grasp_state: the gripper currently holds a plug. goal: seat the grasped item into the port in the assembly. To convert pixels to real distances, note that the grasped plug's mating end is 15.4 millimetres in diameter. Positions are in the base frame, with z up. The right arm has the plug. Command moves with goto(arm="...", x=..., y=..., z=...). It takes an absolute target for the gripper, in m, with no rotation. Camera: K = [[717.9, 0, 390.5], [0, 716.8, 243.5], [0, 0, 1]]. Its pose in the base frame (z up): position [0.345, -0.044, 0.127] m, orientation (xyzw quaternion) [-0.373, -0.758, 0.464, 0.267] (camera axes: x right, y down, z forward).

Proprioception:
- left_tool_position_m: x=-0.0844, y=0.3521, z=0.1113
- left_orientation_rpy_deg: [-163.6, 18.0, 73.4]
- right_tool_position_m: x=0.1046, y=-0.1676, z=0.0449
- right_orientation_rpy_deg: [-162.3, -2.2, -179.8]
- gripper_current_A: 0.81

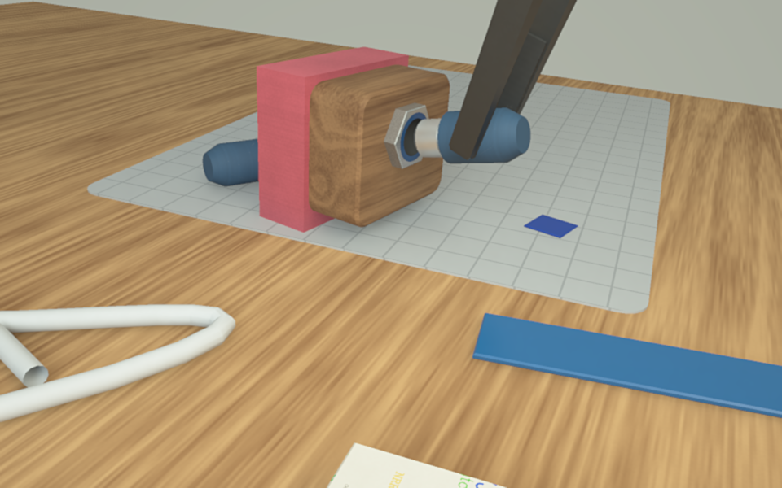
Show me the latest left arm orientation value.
[-163.6, 18.0, 73.4]
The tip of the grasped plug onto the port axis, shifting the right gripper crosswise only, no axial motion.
goto(arm="right", x=0.1046, y=-0.1676, z=0.0448)
